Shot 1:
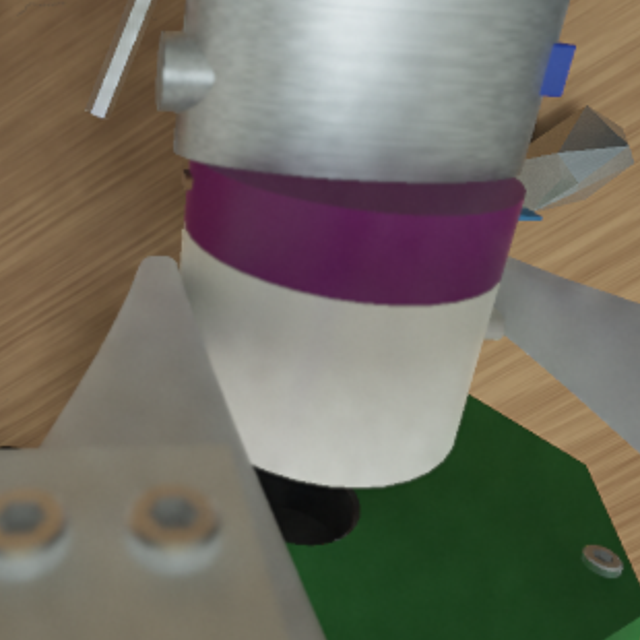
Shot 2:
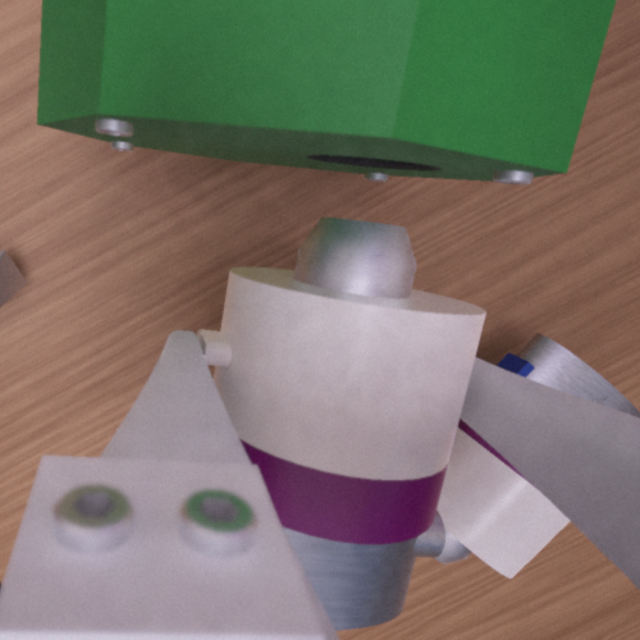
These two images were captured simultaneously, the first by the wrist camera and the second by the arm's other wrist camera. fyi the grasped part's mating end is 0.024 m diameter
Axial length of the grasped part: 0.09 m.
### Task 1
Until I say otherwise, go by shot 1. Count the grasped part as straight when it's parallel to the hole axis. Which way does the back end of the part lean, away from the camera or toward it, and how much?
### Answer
Toward the camera, 2.2 degrees.

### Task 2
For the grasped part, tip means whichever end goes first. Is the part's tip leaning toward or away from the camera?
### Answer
It's leaning away from the camera.

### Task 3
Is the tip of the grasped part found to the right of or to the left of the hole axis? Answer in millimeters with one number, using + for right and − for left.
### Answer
-0.4

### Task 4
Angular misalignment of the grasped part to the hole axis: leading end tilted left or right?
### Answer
Left

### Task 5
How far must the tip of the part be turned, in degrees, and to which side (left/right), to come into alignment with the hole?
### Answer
2.2 degrees, right
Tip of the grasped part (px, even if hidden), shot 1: (296,446)
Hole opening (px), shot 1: (292,494)
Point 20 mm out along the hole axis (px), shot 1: (303,409)
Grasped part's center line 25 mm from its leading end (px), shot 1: (317,334)
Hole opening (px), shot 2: (371,163)
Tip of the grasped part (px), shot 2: (362,222)
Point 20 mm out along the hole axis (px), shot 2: (352,259)
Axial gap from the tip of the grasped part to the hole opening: 11.9 mm
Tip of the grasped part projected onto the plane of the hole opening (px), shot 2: (374,163)
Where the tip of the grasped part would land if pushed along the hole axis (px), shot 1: (290,495)
